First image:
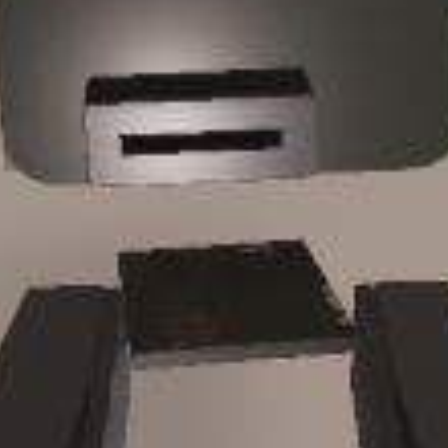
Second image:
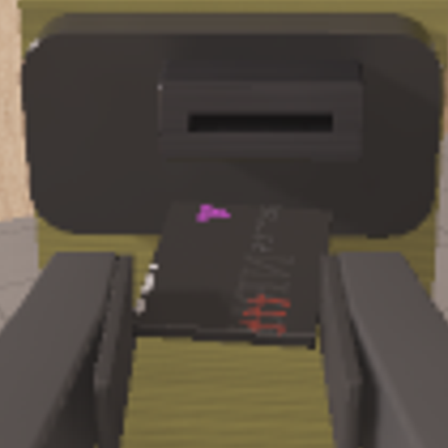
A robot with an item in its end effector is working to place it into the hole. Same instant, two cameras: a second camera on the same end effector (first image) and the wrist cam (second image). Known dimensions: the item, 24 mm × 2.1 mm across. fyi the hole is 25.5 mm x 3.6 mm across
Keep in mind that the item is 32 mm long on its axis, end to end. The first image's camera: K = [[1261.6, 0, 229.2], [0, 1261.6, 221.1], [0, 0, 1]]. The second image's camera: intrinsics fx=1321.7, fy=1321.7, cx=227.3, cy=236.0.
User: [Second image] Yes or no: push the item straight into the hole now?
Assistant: No. Tilt the item's tail end 4.4° right and 6.7° closer to the camera, pivoting on its leading end. Then slide it straight in.
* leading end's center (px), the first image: [210, 252]
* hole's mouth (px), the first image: [201, 142]
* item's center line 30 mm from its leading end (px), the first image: [244, 345]
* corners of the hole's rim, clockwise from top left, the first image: [118, 135], [282, 127], [282, 148], [120, 156]
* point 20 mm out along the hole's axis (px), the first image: [205, 192]
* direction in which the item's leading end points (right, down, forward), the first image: [-0.13, -0.31, 0.94]
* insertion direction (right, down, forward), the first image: [-0.05, -0.41, 0.91]
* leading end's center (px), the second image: [252, 211]
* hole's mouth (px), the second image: [260, 122]
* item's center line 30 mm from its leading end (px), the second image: [224, 327]
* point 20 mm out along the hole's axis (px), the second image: [256, 165]
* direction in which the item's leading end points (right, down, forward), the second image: [0.14, -0.52, 0.84]
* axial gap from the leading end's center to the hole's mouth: 39 mm
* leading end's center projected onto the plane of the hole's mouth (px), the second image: [260, 121]
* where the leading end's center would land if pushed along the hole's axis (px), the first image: [201, 144]
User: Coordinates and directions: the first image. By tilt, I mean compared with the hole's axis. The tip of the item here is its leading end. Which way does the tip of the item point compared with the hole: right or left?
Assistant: Left
